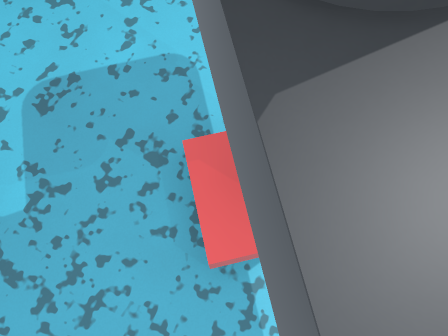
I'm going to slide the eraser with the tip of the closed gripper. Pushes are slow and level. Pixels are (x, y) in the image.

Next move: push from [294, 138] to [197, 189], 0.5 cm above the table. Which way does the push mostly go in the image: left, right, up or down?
left

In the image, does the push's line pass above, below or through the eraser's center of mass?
Above it

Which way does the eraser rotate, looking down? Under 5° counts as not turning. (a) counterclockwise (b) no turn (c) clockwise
a
